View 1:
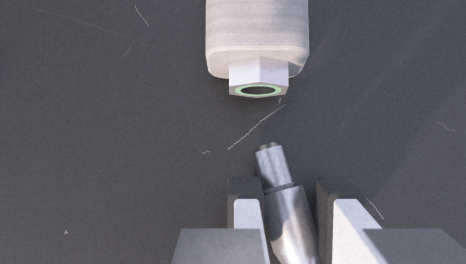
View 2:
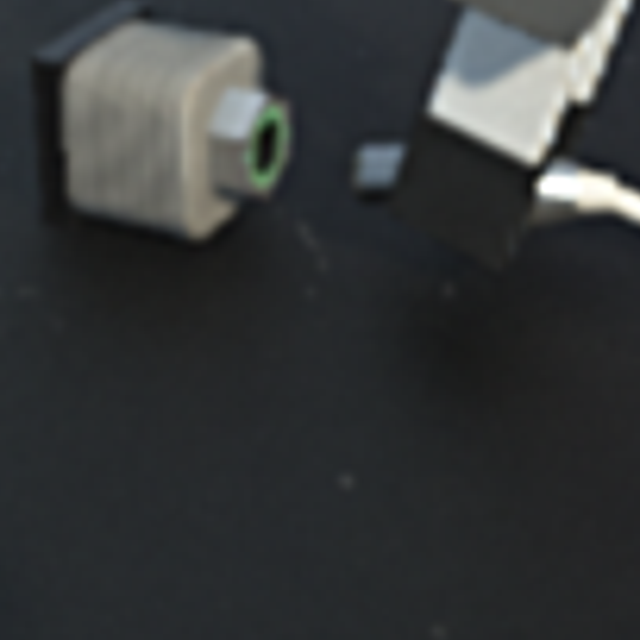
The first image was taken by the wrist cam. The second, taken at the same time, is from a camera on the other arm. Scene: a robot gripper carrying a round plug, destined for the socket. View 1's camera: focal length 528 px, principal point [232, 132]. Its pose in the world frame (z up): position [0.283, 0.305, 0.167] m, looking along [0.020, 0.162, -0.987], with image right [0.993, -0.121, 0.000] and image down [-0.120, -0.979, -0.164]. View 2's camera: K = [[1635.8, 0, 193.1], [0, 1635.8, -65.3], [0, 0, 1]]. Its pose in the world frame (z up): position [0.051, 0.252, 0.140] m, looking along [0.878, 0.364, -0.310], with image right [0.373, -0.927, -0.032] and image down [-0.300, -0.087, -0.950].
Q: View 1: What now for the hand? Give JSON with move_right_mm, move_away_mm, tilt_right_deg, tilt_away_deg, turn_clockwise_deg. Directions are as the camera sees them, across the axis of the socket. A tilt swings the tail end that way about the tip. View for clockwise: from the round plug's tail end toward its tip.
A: {"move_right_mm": -2.4, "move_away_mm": -3.3, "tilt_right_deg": -16, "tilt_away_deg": -1, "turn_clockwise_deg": 0}
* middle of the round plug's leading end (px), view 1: [266, 145]
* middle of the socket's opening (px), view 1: [258, 90]
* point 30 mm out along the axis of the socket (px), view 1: [258, 193]
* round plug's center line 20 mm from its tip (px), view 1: [286, 211]
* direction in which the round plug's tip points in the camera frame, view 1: [-0.27, -0.95, 0.15]
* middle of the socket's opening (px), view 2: [267, 146]
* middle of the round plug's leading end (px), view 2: [356, 173]
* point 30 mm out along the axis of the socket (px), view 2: [429, 179]
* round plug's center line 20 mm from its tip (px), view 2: [474, 183]
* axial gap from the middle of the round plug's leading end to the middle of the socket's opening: 15.8 mm
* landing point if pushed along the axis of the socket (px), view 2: [273, 156]
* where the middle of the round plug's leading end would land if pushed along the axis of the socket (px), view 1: [266, 92]
